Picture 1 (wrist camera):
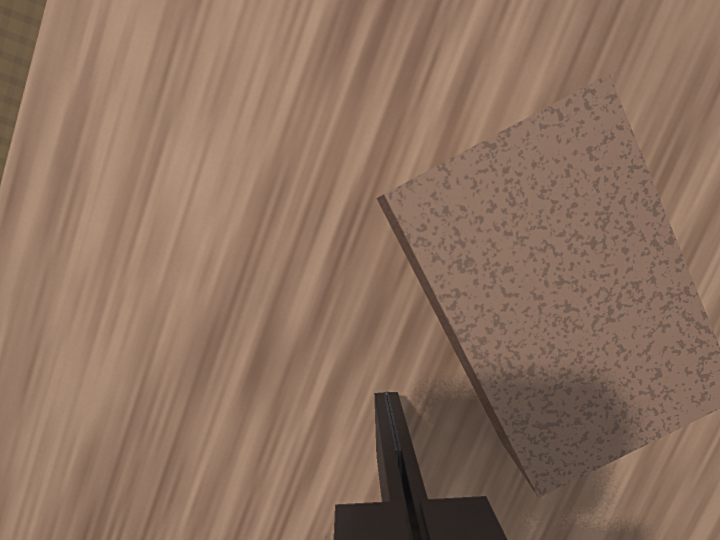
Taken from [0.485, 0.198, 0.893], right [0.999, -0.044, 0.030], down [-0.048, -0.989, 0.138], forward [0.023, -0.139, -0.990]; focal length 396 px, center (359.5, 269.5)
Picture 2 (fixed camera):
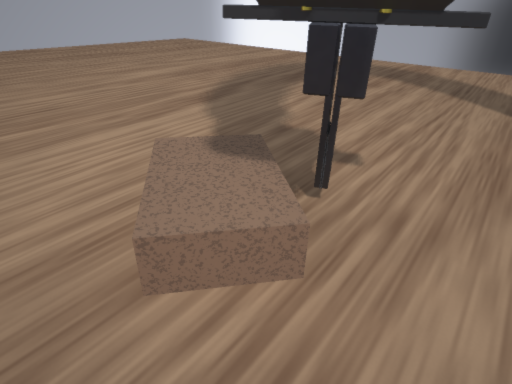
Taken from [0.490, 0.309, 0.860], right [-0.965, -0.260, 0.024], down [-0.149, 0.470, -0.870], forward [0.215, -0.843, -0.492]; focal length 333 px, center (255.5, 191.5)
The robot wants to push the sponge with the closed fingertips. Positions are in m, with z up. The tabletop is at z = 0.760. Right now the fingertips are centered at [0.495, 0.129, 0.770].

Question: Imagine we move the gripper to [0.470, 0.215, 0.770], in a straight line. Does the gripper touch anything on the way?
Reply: No.
